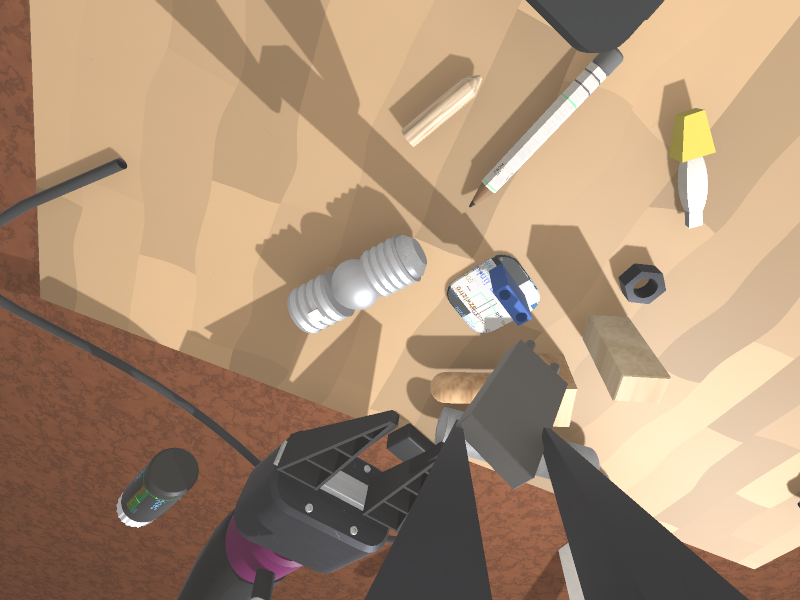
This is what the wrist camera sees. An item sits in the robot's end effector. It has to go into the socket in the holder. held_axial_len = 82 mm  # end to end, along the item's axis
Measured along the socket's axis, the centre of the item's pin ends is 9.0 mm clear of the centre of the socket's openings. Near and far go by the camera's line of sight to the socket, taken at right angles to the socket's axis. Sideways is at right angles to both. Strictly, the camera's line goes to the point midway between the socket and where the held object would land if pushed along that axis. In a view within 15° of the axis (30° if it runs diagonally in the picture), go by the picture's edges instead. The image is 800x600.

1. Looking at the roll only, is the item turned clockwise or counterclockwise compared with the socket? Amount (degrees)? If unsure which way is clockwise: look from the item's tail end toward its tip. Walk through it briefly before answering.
Across its tip, its midline runs from (526, 340) to (558, 370)
Matched to the socket, that would run from (532, 337) to (552, 373)
So it's rolled about 20° counterclockwise
Final answer: counterclockwise, 20°
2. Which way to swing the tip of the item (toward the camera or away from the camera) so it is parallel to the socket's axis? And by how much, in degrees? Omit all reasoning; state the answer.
toward, 18°
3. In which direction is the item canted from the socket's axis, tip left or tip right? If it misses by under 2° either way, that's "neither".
right
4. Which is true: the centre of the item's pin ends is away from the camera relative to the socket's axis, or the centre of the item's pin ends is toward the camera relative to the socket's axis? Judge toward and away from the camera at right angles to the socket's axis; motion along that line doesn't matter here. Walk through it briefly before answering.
Tip at (542, 355), socket at (513, 306)
Gap along the axis ≈ 9.0 mm
Pushed straight in, it lands at (539, 345)
Its miss has a component of 44.2 px away from the camera
Scale that way ≈ 1.5 px/mm
Offset = 44.2 / 1.5 = 29.5 mm
Final answer: away
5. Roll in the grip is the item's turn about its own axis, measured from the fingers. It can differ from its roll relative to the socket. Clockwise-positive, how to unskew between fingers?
-32°
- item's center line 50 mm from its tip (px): (516, 405)
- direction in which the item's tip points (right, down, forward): [0.51, -0.31, 0.81]
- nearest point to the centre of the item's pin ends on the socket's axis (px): (515, 315)
